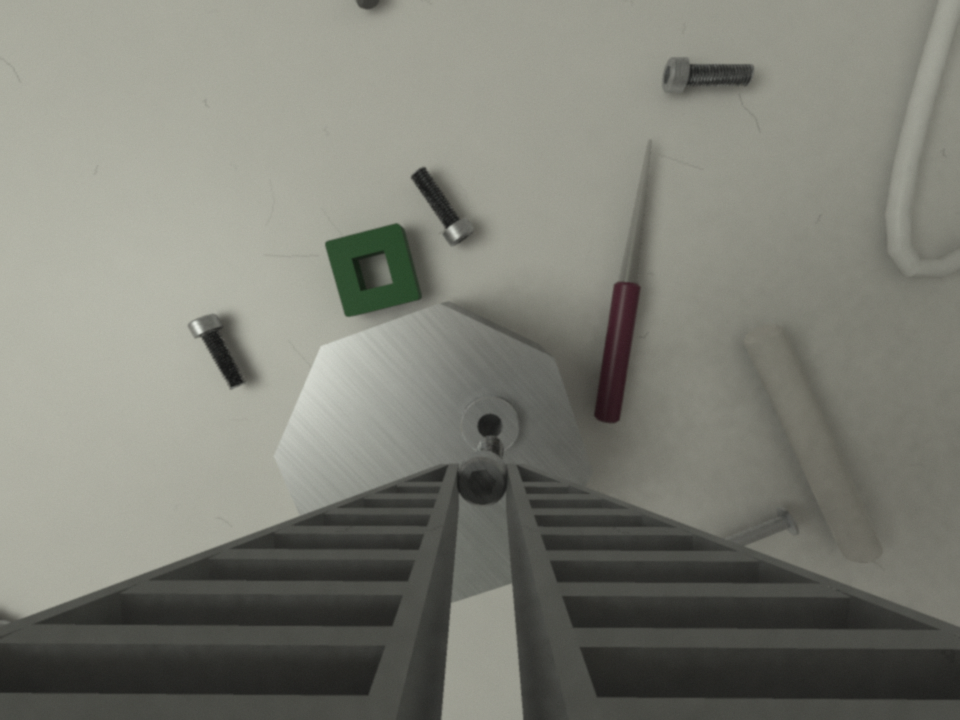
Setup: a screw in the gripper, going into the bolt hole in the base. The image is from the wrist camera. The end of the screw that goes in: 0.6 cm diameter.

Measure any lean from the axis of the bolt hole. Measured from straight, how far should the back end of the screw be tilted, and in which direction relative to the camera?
4°, away from the camera

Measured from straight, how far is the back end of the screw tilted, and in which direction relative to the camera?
4°, toward the camera

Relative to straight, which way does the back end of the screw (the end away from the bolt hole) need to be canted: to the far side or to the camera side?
Far side

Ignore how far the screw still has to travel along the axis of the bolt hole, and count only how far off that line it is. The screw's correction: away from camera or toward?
Toward the camera.

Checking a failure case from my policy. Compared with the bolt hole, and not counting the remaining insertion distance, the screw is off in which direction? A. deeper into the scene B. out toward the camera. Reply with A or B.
A

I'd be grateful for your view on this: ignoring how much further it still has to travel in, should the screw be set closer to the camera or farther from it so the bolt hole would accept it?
closer

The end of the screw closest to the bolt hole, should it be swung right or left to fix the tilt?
It should be swung left.

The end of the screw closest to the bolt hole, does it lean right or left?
It leans right.
